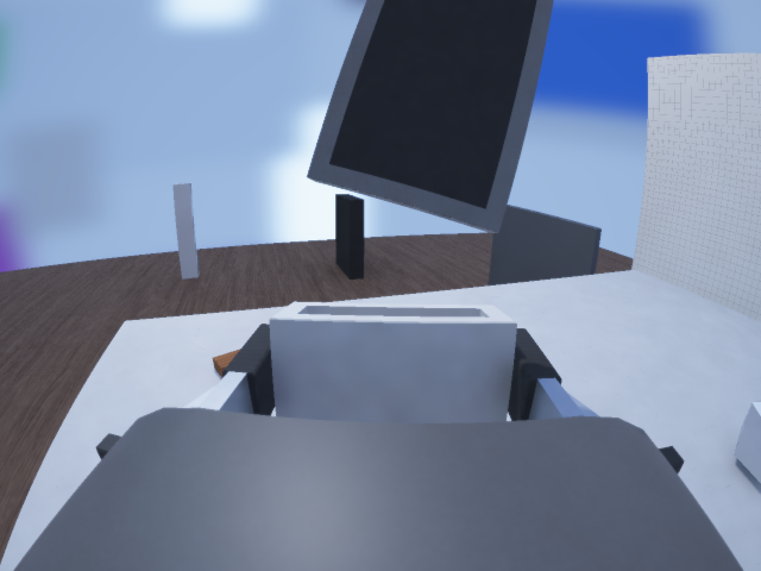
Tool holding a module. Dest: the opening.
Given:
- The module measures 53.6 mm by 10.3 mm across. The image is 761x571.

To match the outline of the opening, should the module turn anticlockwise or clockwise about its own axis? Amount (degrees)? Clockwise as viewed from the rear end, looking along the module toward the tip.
3° anticlockwise

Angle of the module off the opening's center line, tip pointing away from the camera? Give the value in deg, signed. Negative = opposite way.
1

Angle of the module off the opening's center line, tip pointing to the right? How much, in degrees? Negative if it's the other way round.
-16

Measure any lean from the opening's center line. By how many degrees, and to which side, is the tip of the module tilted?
16° to the left

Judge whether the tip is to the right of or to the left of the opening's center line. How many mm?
2.1 mm right

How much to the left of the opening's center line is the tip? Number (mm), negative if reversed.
-2.1

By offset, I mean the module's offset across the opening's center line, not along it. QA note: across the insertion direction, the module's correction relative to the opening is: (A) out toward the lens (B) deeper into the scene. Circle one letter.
B

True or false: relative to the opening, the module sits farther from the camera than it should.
False

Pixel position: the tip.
[402, 204]

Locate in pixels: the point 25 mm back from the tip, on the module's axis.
[427, 120]

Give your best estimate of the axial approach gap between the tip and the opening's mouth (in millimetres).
31.7

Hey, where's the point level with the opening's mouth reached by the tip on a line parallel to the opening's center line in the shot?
[400, 318]
